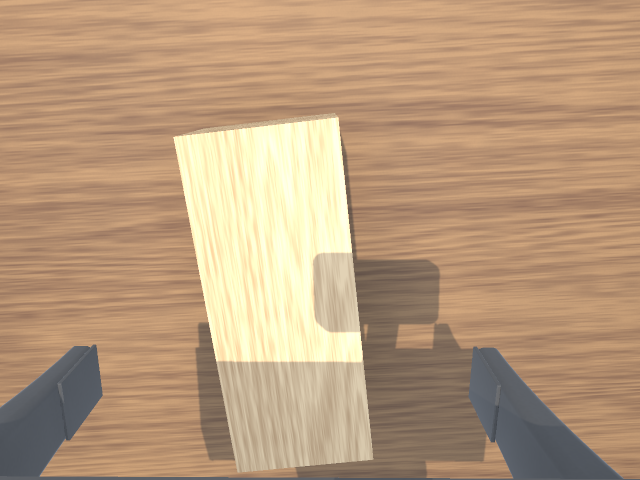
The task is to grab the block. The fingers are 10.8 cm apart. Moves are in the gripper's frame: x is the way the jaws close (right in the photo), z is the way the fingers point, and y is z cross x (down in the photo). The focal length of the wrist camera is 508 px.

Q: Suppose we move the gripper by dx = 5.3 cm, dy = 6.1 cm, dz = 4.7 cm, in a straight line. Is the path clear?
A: Yes

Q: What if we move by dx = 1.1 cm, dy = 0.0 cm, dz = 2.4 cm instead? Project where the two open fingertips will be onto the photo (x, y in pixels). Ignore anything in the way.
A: (160, 333) and (482, 335)

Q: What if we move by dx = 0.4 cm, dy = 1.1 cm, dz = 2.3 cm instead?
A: (142, 364) and (460, 365)

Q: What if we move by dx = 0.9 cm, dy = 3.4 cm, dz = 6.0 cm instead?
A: (190, 368) and (445, 369)
